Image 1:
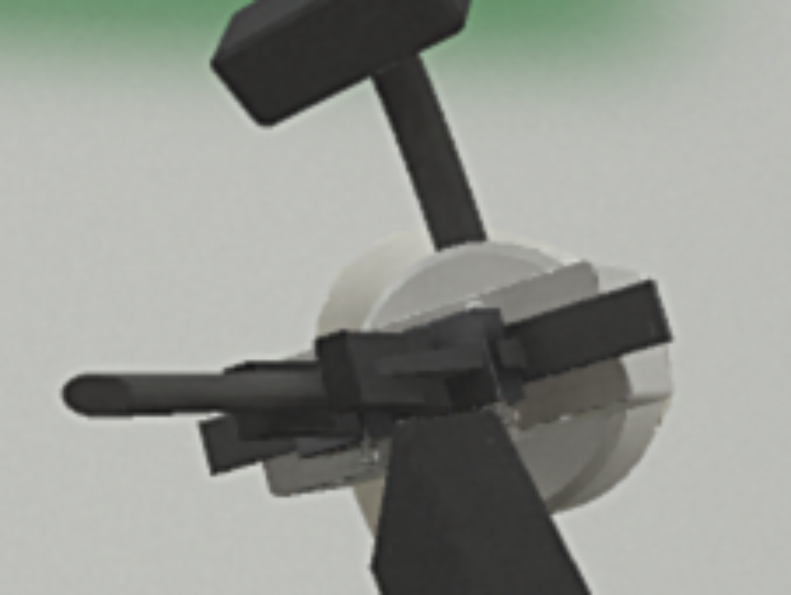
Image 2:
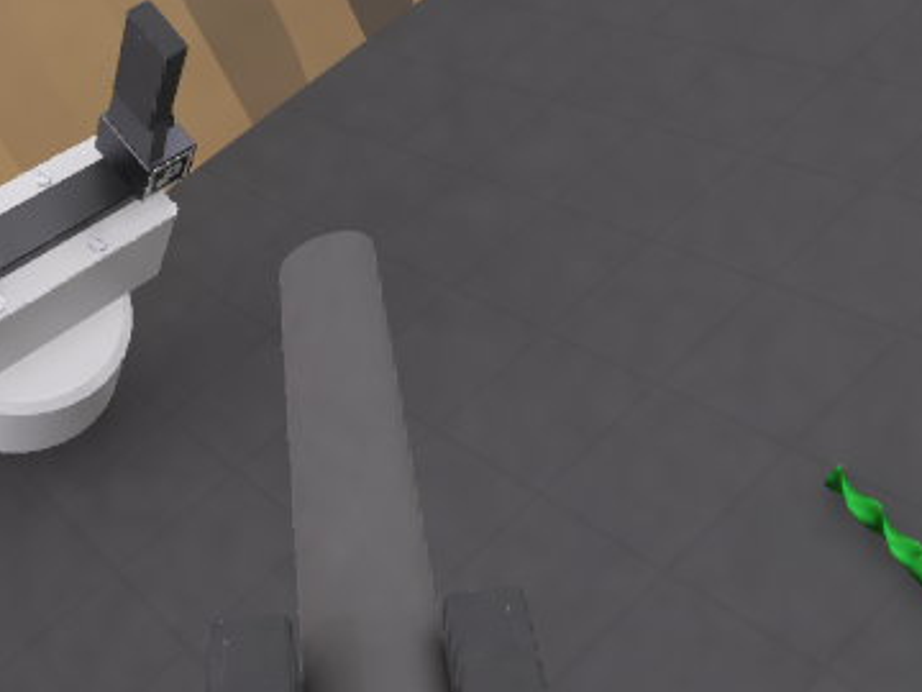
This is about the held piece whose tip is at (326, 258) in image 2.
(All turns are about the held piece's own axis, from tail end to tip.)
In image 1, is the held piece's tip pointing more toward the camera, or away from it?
Toward

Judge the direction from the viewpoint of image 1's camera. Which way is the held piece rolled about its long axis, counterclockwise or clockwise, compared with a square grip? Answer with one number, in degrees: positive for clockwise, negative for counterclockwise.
19
